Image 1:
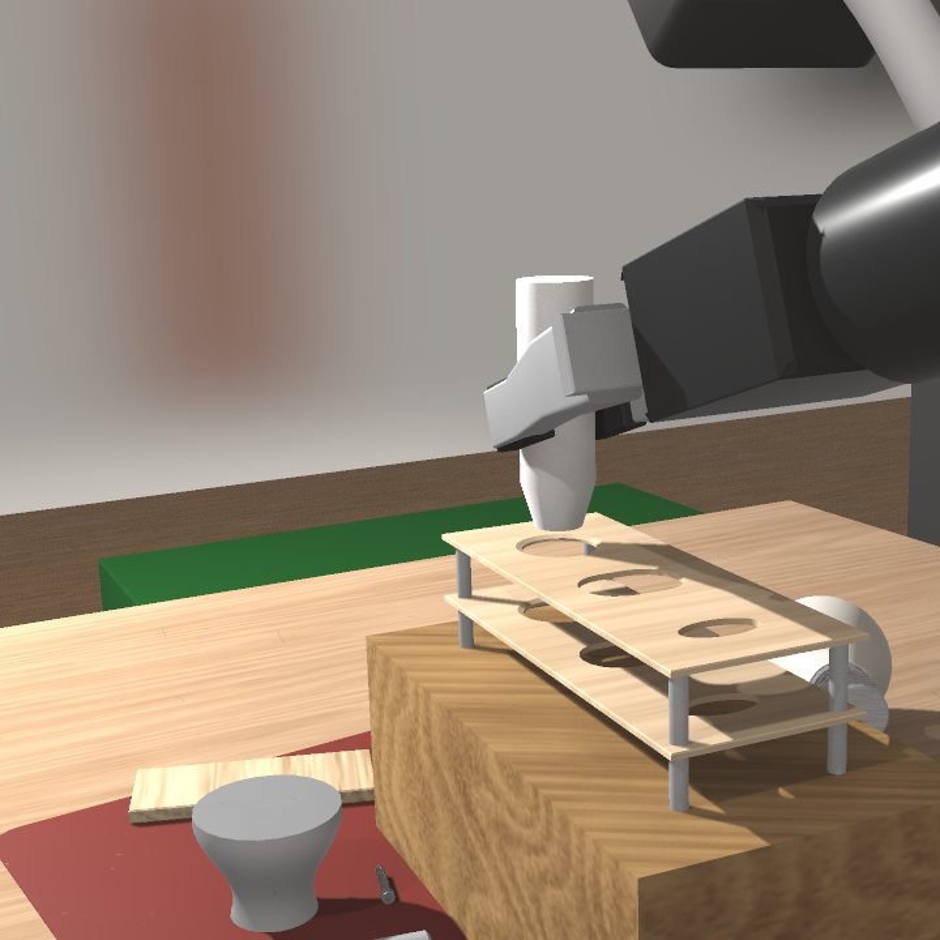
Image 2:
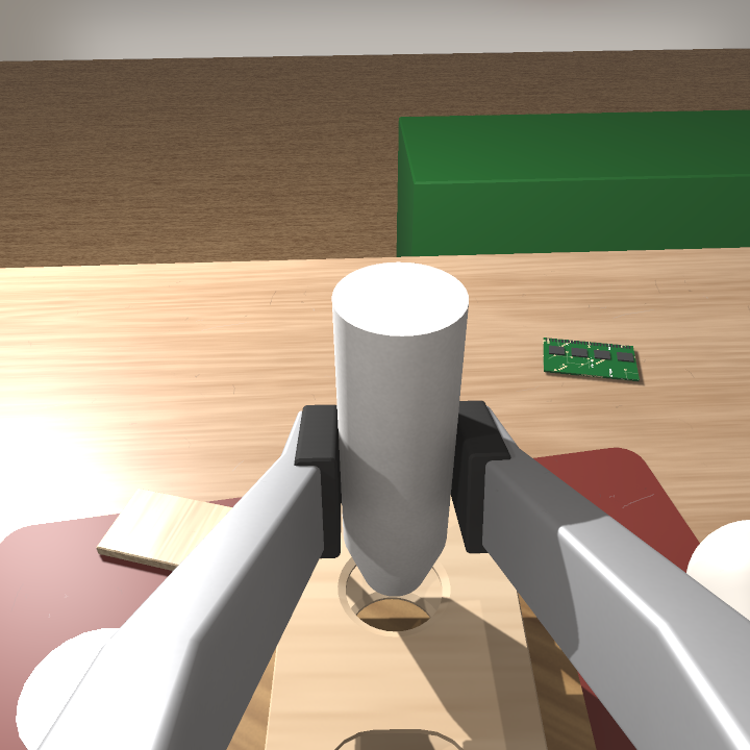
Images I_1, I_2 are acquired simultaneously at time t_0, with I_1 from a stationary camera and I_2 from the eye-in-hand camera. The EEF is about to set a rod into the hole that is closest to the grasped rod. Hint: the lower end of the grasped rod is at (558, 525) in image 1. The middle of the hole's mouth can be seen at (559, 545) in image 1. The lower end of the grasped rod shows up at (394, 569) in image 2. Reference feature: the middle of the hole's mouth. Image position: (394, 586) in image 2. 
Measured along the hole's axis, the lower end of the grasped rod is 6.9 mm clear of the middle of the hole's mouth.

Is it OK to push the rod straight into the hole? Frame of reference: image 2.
Yes. It's lined up and straight, so guide it straight in.
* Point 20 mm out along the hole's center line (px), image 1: (558, 486)
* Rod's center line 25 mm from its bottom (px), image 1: (557, 450)
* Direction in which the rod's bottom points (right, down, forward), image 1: [0.03, 0.97, 0.22]
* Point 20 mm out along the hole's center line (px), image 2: (395, 535)
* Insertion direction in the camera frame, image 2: [0.00, 0.79, 0.62]
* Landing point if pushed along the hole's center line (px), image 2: (393, 586)
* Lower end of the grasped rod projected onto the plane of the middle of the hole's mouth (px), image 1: (559, 545)
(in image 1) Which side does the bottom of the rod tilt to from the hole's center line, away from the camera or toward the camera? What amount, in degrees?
1 degree away
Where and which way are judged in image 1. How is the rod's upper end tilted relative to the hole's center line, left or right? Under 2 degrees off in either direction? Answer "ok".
ok
